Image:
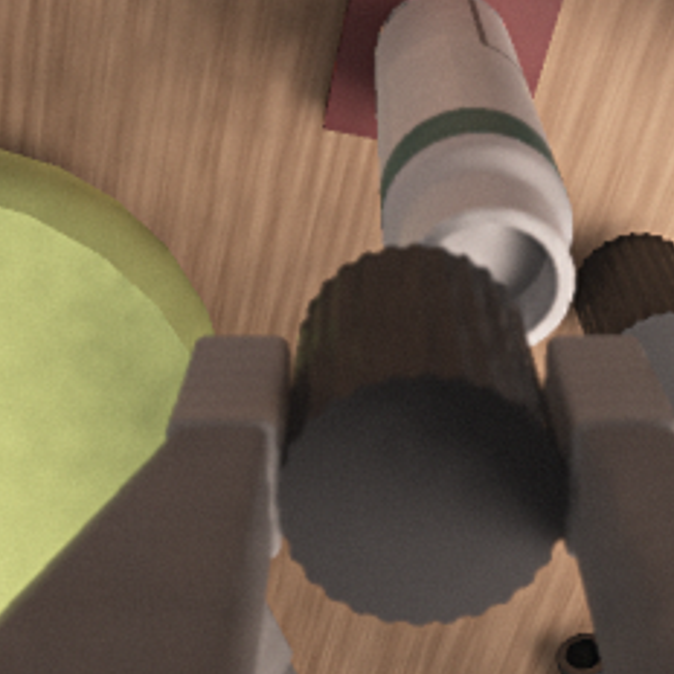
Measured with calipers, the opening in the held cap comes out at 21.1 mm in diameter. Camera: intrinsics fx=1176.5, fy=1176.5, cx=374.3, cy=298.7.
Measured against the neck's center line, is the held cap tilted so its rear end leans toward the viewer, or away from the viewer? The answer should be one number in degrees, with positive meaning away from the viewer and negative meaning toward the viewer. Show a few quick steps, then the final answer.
If it were straight, the held cap would be seen about 32° from end-on
It's seen about 25° from end-on
Its rear end leans 32 - 25 = 7° toward the viewer, so its leading end points away from the viewer
Final answer: -7
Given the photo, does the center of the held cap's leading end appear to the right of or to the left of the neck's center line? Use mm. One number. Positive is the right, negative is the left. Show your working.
Leading end at (412, 350), neck at (488, 287)
Gap along the axis ≈ 8.0 mm
Pushed straight on, it lands at (409, 314)
Its miss has a component of 82.0 px to the left
Scale that way ≈ 8.59 px/mm
Offset = 82.0 / 8.59 = 9.5 mm
Final answer: -9.5
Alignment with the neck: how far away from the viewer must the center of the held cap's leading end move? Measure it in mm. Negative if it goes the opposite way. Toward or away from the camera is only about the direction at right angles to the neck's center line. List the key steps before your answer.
Leading end at (412, 350), neck at (488, 287)
Gap along the axis ≈ 8.0 mm
Pushed straight on, it lands at (409, 314)
Its miss has a component of 15.9 px away from the viewer
Scale that way ≈ 7.41 px/mm
Offset = 15.9 / 7.41 = 2.1 mm
Final answer: -2.1
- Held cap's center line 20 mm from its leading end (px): (418, 438)
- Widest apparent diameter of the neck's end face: 166 px
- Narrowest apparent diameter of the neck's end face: 143 px
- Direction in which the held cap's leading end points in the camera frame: [0.00, -0.38, 0.92]
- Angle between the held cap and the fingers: 0 deg
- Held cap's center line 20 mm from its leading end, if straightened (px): (420, 461)
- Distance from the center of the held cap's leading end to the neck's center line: 9.8 mm
